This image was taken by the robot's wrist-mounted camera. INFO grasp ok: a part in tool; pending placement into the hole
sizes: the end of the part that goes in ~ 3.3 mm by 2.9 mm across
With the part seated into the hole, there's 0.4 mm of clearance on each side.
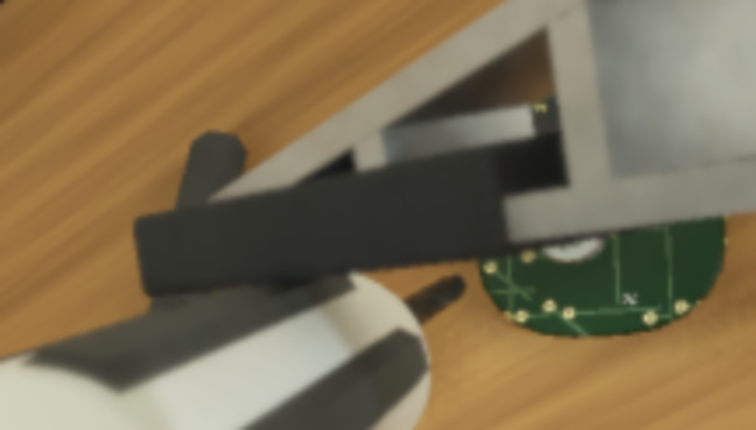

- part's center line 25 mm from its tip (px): (425, 303)
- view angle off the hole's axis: 8 degrees
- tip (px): (453, 286)
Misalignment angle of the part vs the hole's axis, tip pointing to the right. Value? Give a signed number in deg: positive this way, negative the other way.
-5
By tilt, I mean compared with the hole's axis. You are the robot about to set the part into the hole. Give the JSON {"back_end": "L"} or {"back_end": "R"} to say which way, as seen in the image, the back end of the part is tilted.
{"back_end": "R"}
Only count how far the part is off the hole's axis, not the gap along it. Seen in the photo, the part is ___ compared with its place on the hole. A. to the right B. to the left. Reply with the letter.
B
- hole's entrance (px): (569, 234)
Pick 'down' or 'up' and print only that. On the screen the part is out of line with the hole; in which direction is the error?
down
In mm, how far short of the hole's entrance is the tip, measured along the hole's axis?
Hard to tell when looking along the axis: probably 2 to 25 mm. A look from the side would settle it.
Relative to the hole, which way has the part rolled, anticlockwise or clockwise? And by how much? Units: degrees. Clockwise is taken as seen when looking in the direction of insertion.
Unclear from this view: somewhere between 8 degrees clockwise and 23 degrees anticlockwise. A closer look or another angle would help.
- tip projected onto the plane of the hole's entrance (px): (474, 287)
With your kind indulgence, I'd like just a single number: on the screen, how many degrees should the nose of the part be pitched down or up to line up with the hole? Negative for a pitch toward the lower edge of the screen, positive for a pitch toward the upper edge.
-5°
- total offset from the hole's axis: 12.5 mm
